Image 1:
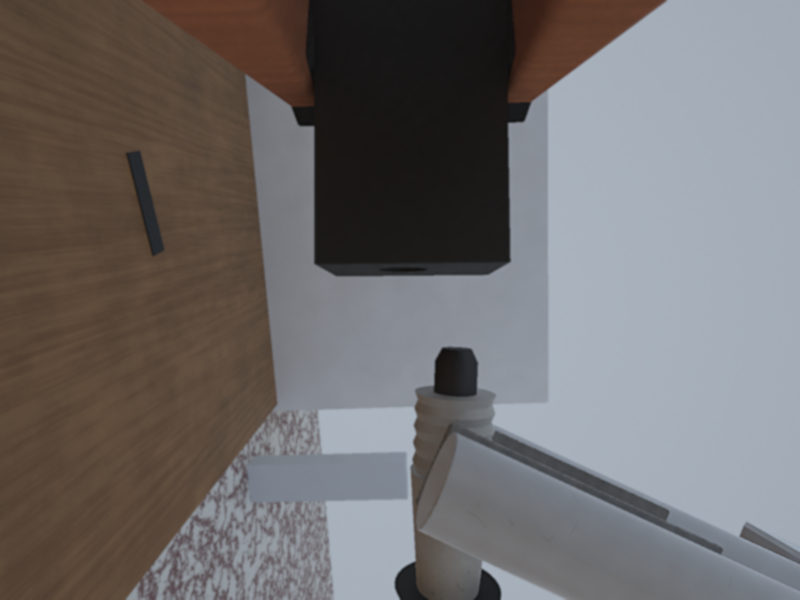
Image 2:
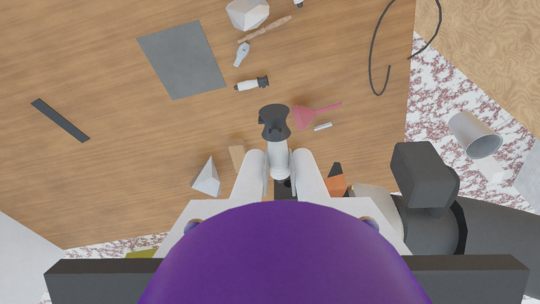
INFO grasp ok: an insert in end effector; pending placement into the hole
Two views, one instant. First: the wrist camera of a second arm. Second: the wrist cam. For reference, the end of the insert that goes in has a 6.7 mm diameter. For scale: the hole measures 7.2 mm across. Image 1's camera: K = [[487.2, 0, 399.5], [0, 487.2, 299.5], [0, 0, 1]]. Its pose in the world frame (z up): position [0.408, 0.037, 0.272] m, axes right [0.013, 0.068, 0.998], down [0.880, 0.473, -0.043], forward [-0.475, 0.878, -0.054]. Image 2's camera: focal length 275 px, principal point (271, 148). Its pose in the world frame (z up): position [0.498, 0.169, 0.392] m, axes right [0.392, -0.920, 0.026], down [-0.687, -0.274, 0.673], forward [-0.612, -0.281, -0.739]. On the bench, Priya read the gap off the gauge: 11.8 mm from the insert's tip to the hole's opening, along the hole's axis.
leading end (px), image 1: (456, 348)
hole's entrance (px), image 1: (402, 269)
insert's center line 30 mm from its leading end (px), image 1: (449, 540)
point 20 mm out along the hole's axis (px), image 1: (403, 407)
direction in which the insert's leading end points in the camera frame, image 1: [0.04, -1.00, 0.00]
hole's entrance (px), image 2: (288, 183)
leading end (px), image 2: (280, 180)
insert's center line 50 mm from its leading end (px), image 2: (274, 113)
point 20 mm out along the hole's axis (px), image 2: (288, 162)
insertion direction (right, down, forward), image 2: [0.05, 0.76, 0.65]
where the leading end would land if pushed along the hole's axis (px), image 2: (281, 192)
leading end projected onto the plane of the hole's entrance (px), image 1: (456, 272)

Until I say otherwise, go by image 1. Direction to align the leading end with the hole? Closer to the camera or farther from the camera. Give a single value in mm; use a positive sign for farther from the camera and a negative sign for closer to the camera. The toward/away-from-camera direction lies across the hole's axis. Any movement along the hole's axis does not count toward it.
-5.6

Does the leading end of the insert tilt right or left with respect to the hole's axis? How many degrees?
right, 3 degrees

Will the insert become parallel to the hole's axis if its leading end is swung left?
yes

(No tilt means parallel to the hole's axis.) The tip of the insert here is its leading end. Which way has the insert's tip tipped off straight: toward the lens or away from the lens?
Toward the lens, by 2°.

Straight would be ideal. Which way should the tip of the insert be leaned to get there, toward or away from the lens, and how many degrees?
Away from the lens, 2°
